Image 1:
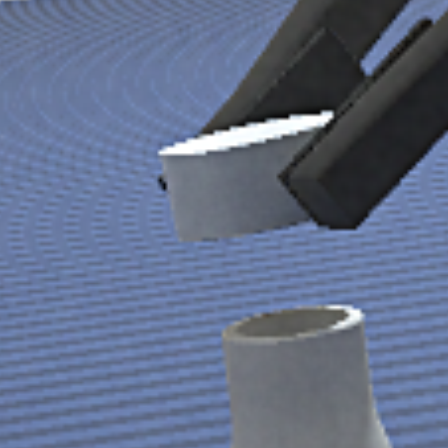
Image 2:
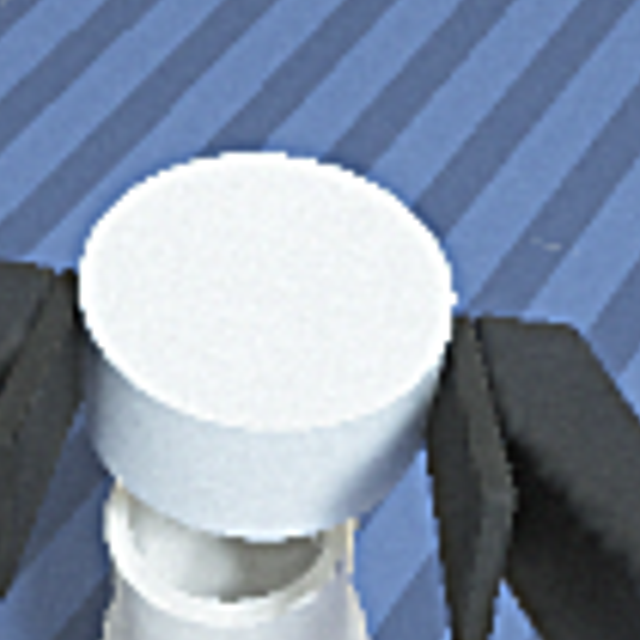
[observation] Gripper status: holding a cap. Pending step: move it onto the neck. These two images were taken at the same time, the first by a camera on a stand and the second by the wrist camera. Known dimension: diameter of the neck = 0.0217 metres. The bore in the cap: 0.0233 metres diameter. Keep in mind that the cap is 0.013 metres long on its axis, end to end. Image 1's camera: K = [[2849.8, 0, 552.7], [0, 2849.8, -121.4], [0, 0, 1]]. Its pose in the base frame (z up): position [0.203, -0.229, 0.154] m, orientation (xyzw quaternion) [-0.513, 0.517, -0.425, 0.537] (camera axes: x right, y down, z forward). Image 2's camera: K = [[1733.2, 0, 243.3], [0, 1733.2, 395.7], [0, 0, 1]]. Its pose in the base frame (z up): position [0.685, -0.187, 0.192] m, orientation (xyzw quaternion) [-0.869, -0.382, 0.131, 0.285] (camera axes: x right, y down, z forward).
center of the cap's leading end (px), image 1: (266, 220)
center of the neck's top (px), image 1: (291, 322)
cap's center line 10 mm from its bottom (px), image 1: (253, 156)
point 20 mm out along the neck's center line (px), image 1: (275, 192)
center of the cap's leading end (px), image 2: (254, 397)
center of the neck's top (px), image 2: (230, 512)
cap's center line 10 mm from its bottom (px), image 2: (264, 314)
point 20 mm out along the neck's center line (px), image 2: (226, 372)
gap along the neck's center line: 15.8 mm
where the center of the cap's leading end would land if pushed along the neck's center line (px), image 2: (255, 505)
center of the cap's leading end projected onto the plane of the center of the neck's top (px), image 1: (279, 322)

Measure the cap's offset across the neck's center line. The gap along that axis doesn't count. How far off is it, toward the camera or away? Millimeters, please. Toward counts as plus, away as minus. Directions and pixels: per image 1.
-1.4 mm

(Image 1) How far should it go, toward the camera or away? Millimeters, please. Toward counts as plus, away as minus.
+1.4 mm

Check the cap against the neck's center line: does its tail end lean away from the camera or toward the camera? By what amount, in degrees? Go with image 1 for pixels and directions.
2° away

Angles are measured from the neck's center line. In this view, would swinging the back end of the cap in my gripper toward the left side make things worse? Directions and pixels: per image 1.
Yes

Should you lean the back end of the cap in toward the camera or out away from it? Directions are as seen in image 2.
toward

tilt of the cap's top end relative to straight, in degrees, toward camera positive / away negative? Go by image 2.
-2°
